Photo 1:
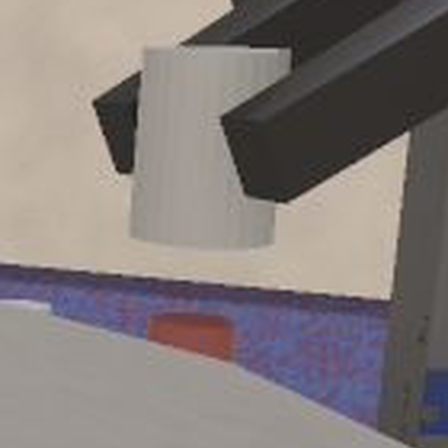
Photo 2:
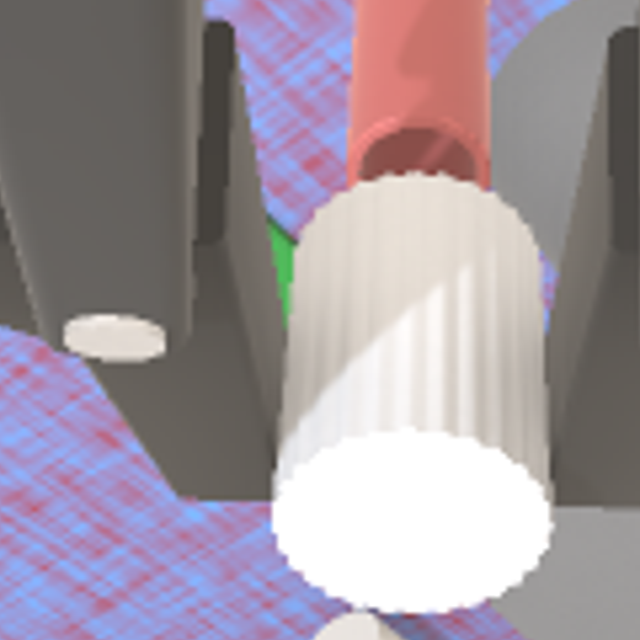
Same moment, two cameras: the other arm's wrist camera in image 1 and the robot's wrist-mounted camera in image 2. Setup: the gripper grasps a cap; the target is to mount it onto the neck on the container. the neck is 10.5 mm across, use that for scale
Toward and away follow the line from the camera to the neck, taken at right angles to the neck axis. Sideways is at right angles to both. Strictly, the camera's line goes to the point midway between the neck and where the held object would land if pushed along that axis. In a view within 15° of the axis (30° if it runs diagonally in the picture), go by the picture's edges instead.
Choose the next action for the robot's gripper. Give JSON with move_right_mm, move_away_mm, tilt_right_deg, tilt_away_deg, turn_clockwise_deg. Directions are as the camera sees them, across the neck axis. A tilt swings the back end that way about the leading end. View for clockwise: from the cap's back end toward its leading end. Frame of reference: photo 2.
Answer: {"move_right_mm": -0.1, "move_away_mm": 0.0, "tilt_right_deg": 0, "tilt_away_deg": 0, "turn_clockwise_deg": 0}
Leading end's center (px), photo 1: (199, 238)
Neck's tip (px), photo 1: (192, 318)
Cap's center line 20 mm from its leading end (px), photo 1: (213, 75)
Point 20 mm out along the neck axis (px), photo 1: (206, 159)
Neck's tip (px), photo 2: (418, 175)
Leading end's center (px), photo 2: (417, 270)
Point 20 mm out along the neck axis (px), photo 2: (414, 371)
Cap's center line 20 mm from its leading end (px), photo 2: (412, 487)
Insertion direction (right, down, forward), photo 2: [0.01, -0.75, 0.66]
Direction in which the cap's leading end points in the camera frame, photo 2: [0.01, -0.75, 0.66]
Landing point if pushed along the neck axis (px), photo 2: (419, 175)
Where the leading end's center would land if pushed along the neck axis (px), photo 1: (192, 319)

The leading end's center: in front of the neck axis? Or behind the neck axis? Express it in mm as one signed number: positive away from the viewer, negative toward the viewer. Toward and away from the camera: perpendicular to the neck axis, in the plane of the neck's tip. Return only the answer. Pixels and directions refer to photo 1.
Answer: 0.0
